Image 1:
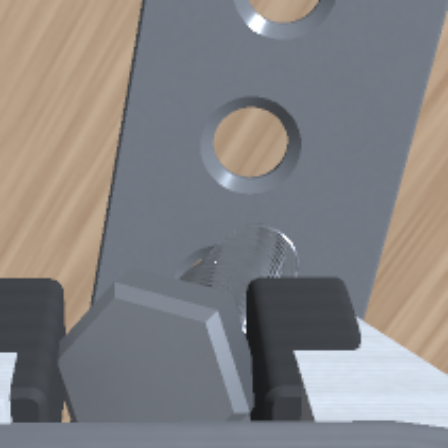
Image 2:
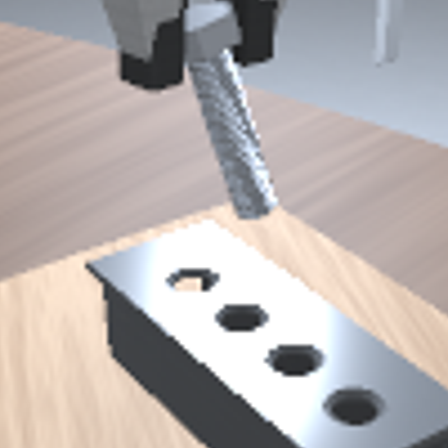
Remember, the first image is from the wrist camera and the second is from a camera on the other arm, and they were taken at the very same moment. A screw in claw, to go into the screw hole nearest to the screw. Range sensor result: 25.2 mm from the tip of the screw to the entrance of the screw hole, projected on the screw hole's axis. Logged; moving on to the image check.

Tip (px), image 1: (259, 263)
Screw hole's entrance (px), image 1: (250, 146)
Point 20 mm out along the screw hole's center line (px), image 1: (255, 204)
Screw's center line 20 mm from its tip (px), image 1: (209, 316)
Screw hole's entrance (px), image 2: (240, 317)
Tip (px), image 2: (256, 209)
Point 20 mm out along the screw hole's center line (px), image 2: (239, 227)
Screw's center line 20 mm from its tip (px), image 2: (226, 114)
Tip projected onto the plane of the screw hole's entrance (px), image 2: (257, 324)
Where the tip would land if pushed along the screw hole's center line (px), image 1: (252, 181)
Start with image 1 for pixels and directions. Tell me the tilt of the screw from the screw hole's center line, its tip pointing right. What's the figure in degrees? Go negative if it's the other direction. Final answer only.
12
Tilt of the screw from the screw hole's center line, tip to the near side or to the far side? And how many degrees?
Far side, 10°
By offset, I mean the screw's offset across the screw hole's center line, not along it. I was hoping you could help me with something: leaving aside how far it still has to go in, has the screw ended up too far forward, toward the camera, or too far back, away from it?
back
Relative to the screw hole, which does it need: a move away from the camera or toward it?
toward
